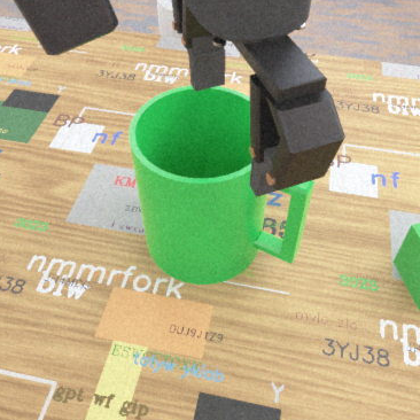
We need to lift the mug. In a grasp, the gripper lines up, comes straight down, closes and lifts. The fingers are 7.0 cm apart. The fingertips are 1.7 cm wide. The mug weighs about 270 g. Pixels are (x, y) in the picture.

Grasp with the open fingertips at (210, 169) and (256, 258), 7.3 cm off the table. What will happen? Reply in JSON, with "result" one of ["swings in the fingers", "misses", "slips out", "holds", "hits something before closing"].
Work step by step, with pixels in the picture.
Way in: clear.
The fingers overlap it by 3.2 cm from their tips.
Width at the pads: 0.4 cm
Once gripped, the pads press on it head-on.
Weight: about 270 g
Center of mass: (211, 198), 3.6 cm horizontally from the middle of where it's gripped
The pads can hold that.
Answer: {"result": "holds"}
